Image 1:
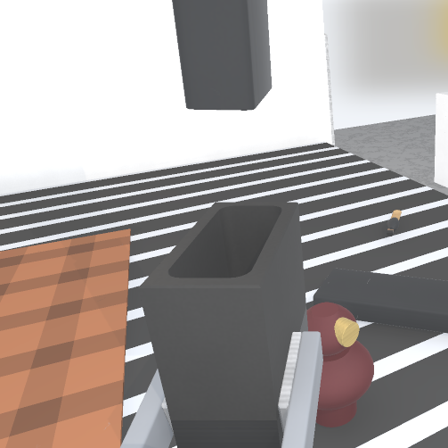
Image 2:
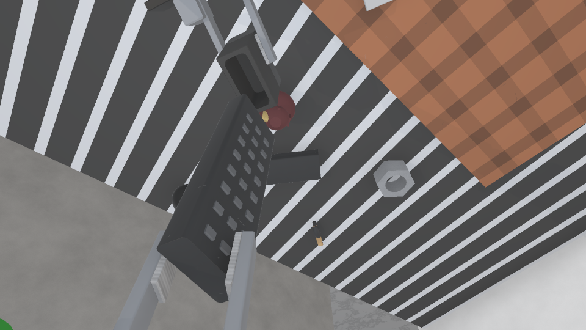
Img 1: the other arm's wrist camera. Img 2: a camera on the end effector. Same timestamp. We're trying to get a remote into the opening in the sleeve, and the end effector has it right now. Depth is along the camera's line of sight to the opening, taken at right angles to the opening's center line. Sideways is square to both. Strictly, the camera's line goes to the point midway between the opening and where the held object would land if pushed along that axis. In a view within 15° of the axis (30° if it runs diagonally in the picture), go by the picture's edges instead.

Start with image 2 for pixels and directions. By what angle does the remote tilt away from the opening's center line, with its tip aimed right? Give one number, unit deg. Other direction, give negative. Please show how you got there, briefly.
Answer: Tip at (252, 121)
50 mm back along its center line: (236, 169)
If it were straight, that would be at (239, 168)
The difference has a component of 2.4 px left
At about 2.06 px/mm, that's 2.4 / 2.06 = 1.2 mm
Its tail end leans asin(1.2 / 50) = 1° that way, so its tip points right
So: 1
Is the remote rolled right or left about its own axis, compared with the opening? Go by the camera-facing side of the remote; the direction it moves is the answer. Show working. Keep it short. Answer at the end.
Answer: Across its tip, its midline runs from (236, 97) to (267, 142)
Matched to the opening, that would run from (238, 96) to (264, 143)
So it's rolled about 6° left
So: left
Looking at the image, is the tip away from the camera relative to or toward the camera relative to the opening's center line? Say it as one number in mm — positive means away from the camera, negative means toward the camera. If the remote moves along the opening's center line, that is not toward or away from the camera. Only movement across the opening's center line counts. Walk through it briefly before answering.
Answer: Image 2: tip at (252, 121), opening at (247, 83)
Image 1: tip at (235, 96), opening at (233, 235)
Let g be the gap along the axis, d the offset away from image 2's camera, and s the offset to the right in image 2
s ≈ 9.8 mm
In image 2 it looks 20.1 mm out along the axis: 0.39 g + 0.92 d - 0.05 s = 20.1
In image 1 it looks 31.3 mm out along the axis: 0.92 g + 0.18 d + 0.35 s = 31.3
Solving: g = 28.3 mm, d = 10.4 mm
So: 10.4
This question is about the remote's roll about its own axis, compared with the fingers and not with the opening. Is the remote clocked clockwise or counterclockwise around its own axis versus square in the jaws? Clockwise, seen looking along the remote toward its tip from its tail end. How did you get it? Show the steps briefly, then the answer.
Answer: Across its tip, its midline runs from (236, 97) to (267, 142)
Square in the fingers, that would run from (249, 94) to (254, 145)
So it's rolled about 29° counterclockwise
So: counterclockwise
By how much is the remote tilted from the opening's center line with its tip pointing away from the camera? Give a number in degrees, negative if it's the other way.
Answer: -1
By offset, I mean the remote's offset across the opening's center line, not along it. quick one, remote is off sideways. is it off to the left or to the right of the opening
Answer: to the right
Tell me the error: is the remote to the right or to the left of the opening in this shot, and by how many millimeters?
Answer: To the right, 9.8 millimeters
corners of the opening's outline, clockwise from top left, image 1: (222, 205), (284, 205), (247, 277), (161, 277)
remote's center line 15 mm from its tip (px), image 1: (228, 24)
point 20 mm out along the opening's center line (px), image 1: (220, 147)
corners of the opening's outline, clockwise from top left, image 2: (222, 61), (244, 51), (271, 103), (250, 111)
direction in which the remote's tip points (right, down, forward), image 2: [0.05, -0.59, 0.81]
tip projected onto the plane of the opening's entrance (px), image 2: (257, 102)
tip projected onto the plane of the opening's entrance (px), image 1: (249, 212)
